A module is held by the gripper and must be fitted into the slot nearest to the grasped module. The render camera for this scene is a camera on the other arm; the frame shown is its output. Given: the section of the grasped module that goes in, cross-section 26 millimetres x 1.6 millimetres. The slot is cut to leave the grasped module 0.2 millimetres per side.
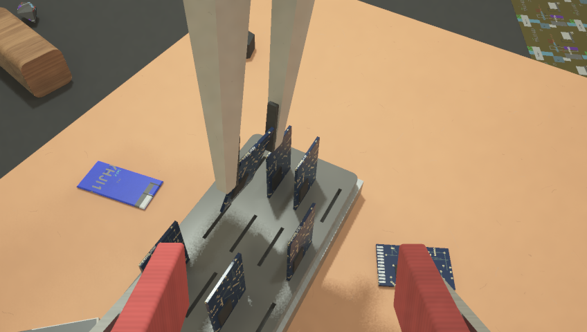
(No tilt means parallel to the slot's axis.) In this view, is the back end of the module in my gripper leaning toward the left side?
No
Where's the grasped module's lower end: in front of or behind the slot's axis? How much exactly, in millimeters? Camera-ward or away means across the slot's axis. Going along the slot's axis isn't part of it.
3 mm behind
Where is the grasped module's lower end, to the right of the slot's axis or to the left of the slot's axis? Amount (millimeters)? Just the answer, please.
1 mm left
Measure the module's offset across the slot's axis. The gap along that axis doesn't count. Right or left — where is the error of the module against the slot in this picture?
Left
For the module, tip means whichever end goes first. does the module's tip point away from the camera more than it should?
yes
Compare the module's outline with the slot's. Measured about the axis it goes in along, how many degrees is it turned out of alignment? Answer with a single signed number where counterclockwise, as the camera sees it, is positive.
-3 degrees
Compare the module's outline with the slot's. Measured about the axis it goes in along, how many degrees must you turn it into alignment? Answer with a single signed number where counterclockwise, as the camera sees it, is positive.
+3 degrees
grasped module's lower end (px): (236, 195)
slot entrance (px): (243, 233)
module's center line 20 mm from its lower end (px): (245, 173)
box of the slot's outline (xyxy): [228, 214, 257, 252]
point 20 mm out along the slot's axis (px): (241, 213)
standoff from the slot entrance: 32 mm
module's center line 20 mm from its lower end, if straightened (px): (233, 170)
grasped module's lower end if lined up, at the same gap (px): (239, 199)
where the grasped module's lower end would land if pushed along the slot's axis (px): (240, 228)
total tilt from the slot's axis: 17°
